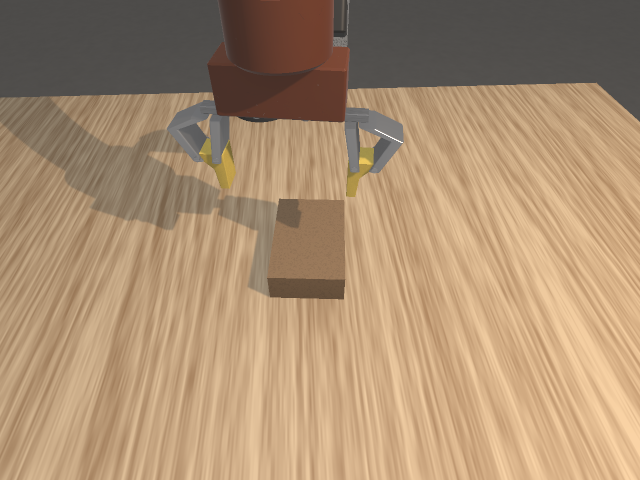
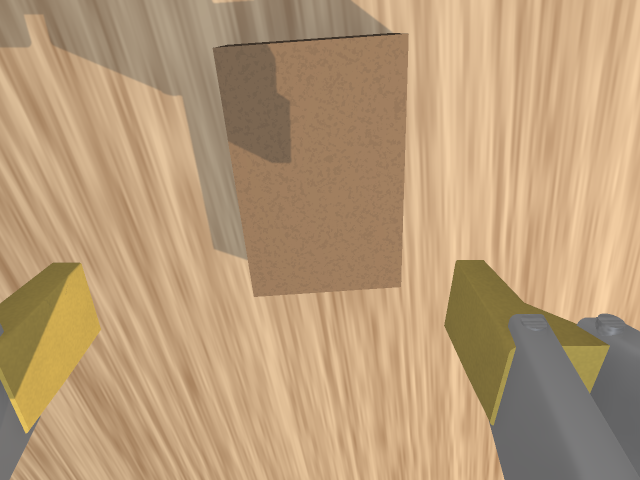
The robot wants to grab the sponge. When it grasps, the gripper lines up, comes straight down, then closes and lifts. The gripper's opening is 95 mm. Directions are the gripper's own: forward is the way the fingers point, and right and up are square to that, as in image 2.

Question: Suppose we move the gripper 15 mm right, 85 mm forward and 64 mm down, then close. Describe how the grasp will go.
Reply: The fingers miss it, and close on air.

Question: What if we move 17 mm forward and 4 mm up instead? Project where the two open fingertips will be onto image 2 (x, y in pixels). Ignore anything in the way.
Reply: [115, 253] and [434, 251]

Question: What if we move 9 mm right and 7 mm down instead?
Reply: [130, 320] and [476, 316]
